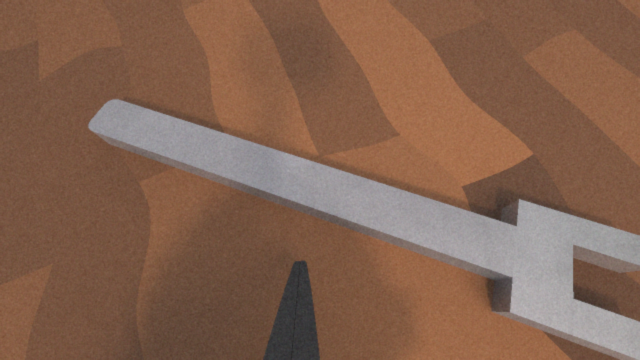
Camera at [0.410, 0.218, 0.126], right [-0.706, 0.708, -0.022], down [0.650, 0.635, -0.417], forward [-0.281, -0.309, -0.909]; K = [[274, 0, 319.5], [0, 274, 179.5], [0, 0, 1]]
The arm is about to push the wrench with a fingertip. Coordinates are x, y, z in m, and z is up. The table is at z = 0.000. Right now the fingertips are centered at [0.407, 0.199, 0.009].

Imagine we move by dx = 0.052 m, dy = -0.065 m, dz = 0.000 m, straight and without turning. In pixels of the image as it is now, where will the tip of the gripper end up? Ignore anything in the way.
[110, 243]

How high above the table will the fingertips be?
0.009 m

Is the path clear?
Yes
